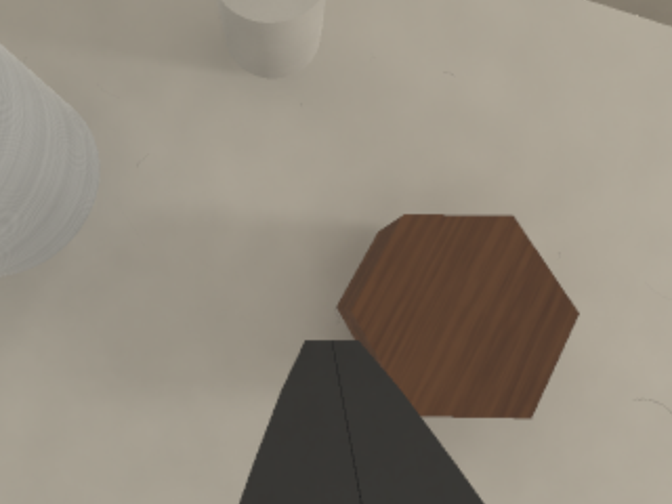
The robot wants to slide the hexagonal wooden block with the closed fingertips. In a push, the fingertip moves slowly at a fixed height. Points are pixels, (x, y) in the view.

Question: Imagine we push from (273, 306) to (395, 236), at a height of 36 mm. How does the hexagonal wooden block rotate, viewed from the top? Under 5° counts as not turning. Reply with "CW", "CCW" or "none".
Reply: CW
